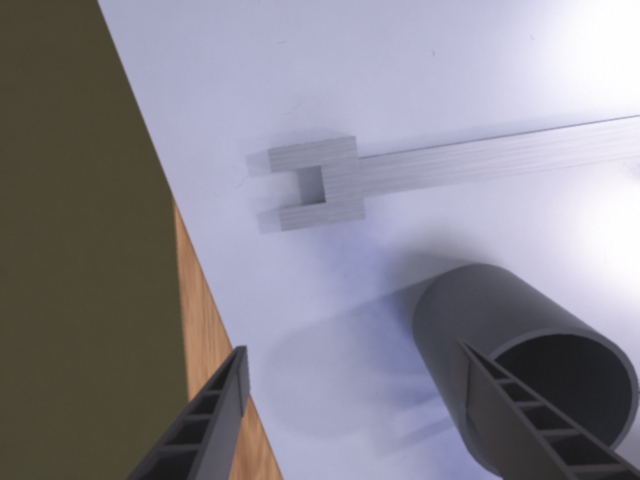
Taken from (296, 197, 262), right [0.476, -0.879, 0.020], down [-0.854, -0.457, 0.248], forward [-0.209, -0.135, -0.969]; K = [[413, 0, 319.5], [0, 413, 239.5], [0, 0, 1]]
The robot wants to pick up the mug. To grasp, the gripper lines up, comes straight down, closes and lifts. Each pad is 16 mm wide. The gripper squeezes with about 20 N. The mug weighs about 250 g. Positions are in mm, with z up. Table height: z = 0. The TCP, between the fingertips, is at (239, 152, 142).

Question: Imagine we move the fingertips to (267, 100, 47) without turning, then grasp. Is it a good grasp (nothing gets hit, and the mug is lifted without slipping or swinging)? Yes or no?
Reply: No

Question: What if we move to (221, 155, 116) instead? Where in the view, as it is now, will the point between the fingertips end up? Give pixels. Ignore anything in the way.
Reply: (315, 360)

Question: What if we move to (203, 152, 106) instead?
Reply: (301, 384)

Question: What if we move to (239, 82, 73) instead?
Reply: (456, 347)

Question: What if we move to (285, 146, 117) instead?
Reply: (420, 231)
